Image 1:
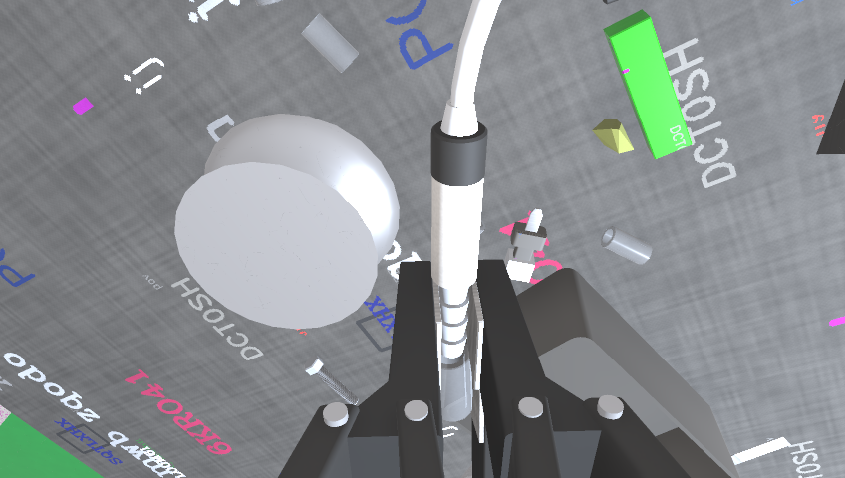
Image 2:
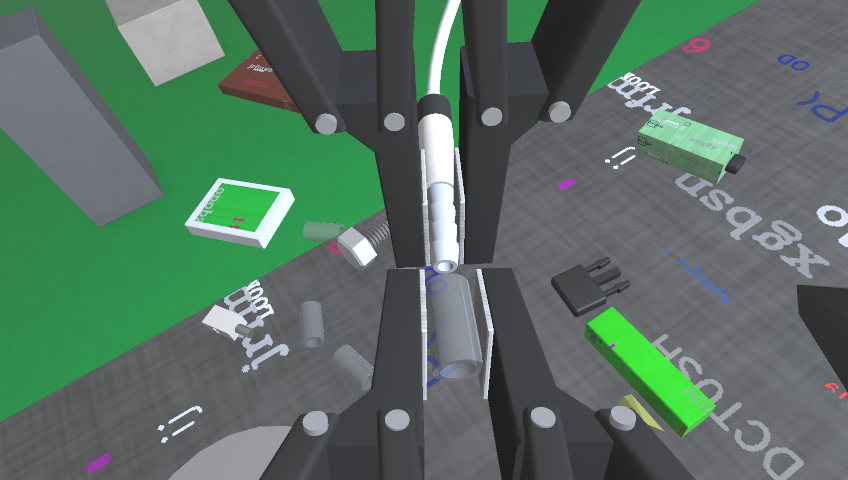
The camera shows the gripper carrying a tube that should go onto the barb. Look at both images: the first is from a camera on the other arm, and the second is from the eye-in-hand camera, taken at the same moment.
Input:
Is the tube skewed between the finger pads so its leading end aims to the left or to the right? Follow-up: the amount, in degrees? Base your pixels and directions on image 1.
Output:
Left, 5 degrees
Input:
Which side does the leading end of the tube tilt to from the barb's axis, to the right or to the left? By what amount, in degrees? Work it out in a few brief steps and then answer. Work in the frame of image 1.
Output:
Leading end at [449, 352]
20 mm back along its center line: [452, 393]
If it were straight, that would be at [447, 394]
The difference has a component of 4.4 px to the right
At about 3.07 px/mm, that's 4.4 / 3.07 = 1.4 mm
Its tail end leans asin(1.4 / 20) = 4° that way, so its leading end points to the left
So: Left, 4 degrees
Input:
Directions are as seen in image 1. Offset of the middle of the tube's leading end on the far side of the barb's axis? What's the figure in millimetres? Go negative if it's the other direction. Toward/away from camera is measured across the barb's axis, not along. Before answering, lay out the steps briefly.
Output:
Image 1: leading end at [449, 352], barb at [451, 348]
Image 2: leading end at [445, 285], barb at [445, 266]
Let g be the gap along the axis, d the offset away from image 1's camera, and s the offset to the right in image 1
s ≈ -0.6 mm
In image 1 it looks 1.1 mm out along the axis: 0.67 g - 0.74 d = 1.1
In image 2 it looks 5.4 mm out along the axis: 0.83 g + 0.55 d - 0.03 s = 5.4
Solving: g = 4.7 mm, d = 2.7 mm
So: 2.7
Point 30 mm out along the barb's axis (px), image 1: [449, 411]
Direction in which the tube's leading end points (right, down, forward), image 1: [-0.08, -0.80, -0.59]
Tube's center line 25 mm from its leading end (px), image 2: [458, 368]
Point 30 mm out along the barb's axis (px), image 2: [452, 365]
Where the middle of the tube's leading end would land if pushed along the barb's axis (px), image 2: [444, 272]
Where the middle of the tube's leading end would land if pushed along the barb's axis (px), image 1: [449, 341]
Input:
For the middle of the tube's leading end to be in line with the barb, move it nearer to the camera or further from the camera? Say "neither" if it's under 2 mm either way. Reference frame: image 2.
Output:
Nearer
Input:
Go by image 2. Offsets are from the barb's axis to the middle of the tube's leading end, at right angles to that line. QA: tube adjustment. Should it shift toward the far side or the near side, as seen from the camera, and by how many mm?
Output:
Near side, 2.7 mm
